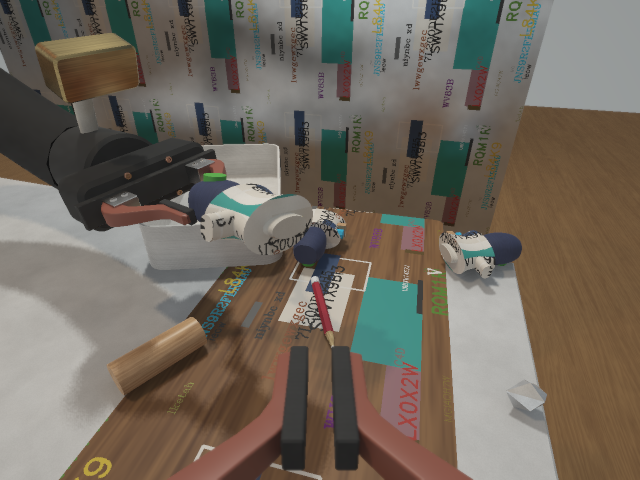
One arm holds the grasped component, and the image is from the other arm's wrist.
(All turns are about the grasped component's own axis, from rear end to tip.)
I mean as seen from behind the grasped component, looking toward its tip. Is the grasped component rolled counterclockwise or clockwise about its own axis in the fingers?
counterclockwise
